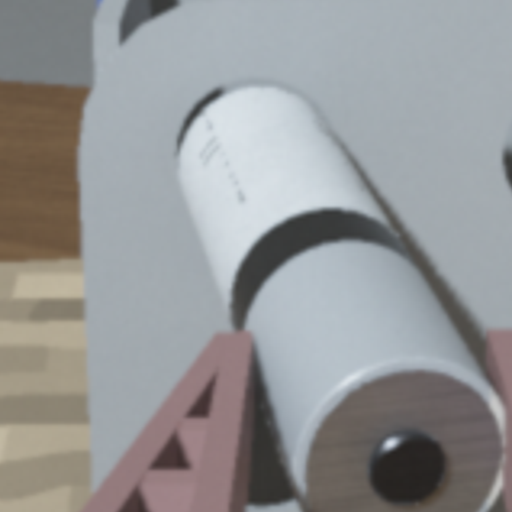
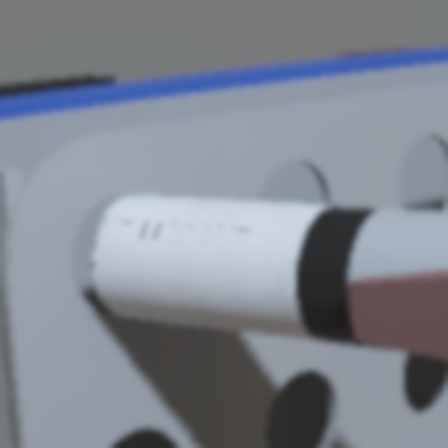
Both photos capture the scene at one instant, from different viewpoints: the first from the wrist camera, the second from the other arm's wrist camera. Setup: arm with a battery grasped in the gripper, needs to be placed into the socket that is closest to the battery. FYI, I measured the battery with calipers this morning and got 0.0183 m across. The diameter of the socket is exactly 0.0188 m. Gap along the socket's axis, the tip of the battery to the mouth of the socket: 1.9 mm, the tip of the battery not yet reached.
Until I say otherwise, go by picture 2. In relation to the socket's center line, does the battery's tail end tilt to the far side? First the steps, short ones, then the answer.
If it were straight, the battery would be seen about 39° from end-on
It's seen about 51° from end-on
Its tail end leans 51 - 39 = 12° to the far side, so its tip points to the near side
So: Yes
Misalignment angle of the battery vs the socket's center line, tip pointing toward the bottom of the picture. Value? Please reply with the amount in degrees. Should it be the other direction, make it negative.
4
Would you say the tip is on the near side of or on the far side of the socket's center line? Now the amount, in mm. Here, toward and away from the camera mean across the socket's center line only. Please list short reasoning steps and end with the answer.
Picture 2: tip at [130, 256], socket at [122, 254]
Picture 1: tip at [256, 161], socket at [257, 155]
Let g be the gap along the axis, d the offset away from picture 2's camera, and s the offset downward in picture 2
s ≈ 0.0 mm
In picture 2 it looks 1.2 mm out along the axis: 0.62 g + 0.78 d = 1.2
In picture 1 it looks 0.0 mm across the axis (right is positive): 0.97 d - 0.24 s = 0.0
Solving: g = 1.9 mm, d = 0.0 mm
So: 0.0 mm
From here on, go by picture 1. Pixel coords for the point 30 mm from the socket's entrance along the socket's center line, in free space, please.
[246, 271]
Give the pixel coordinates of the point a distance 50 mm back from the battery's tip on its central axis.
[360, 372]
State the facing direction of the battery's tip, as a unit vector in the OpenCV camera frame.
[-0.22, -0.26, 0.94]
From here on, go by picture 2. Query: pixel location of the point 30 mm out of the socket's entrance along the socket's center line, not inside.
[260, 281]
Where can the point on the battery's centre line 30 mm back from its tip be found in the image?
[300, 271]
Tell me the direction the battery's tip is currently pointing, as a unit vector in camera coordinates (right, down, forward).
[-0.76, -0.07, 0.64]
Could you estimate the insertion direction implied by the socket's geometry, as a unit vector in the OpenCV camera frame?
[-0.61, -0.12, 0.79]
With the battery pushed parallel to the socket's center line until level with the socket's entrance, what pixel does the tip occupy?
[122, 254]
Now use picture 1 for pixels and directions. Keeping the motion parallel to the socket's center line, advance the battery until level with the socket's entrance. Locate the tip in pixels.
[257, 155]
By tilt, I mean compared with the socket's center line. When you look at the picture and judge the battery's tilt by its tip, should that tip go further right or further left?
The tip should go further right.
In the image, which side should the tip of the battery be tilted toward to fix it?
Right
